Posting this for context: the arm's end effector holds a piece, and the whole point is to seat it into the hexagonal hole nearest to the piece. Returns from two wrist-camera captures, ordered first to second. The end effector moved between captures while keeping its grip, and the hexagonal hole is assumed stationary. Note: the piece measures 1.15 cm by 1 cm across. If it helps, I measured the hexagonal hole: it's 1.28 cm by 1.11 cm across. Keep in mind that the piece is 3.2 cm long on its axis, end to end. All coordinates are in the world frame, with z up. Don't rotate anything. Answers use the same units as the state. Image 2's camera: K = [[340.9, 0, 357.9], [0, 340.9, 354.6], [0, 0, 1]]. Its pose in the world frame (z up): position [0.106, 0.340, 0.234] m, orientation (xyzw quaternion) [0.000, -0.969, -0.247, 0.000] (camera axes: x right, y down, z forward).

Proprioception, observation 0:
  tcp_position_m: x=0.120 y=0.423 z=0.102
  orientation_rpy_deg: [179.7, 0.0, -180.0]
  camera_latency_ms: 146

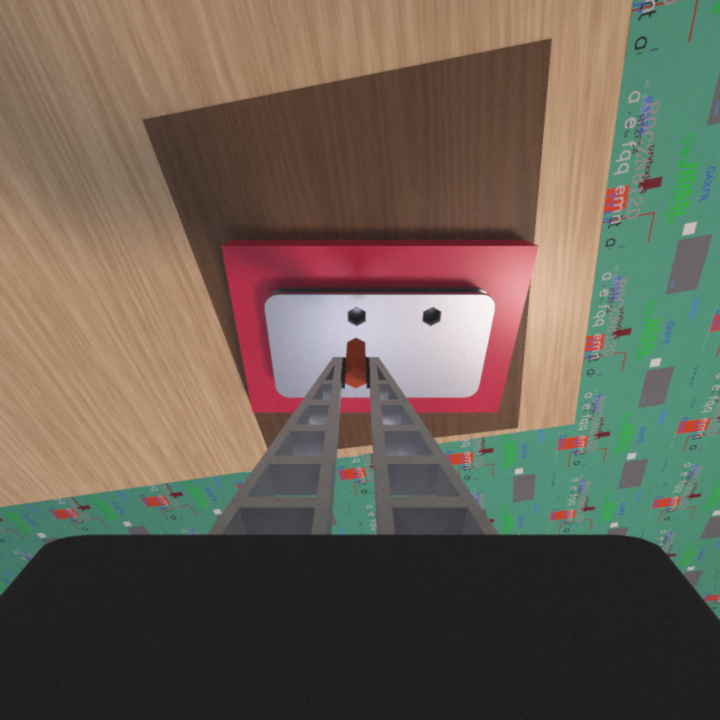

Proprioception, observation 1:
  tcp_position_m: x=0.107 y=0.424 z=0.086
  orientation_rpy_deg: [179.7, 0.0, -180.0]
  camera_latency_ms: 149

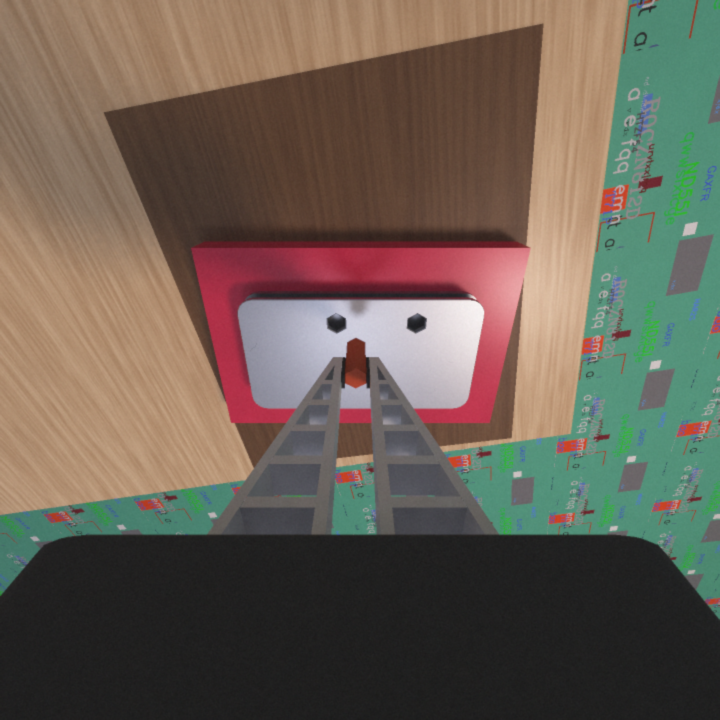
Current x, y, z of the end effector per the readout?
x=0.107 y=0.424 z=0.086

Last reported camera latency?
149 ms

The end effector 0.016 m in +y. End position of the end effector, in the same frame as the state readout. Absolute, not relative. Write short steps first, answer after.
Now at x=0.107 y=0.424 z=0.086
Move by x=0.000 y=0.016 z=0.000
x: 0.107 + 0.000 = 0.107
y: 0.424 + 0.016 = 0.440
z: 0.086 + 0.000 = 0.086
Answer: x=0.107 y=0.440 z=0.086

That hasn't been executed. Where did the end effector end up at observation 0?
x=0.120 y=0.423 z=0.102
